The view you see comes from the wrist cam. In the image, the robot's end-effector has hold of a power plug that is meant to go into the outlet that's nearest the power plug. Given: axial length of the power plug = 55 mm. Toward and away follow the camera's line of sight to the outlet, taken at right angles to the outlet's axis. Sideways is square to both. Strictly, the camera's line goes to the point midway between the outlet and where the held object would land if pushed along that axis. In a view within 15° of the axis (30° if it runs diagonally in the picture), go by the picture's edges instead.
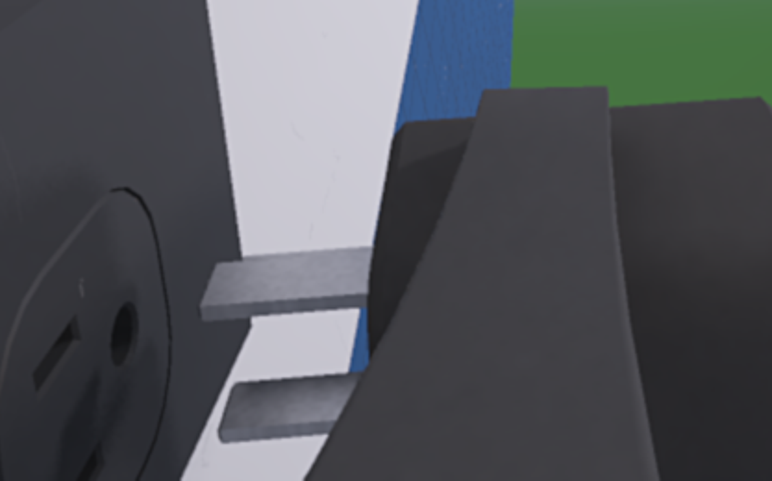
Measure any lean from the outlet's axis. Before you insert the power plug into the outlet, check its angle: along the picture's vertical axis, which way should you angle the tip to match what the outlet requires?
Up
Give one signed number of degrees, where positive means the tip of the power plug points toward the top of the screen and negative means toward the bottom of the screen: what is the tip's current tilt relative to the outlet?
-3.5
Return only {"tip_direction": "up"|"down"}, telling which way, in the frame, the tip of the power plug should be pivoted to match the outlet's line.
{"tip_direction": "up"}
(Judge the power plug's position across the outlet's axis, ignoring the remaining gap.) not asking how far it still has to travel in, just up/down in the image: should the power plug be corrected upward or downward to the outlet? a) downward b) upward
a
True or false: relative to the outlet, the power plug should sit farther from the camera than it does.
False
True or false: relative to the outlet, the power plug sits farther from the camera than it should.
True
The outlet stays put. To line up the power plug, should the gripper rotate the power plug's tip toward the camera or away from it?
Rotate the tip 4.3° away from the camera.
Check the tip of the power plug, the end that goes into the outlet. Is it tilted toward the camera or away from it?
Toward the camera
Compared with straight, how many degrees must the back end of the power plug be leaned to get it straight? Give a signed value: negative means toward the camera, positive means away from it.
-4.3°
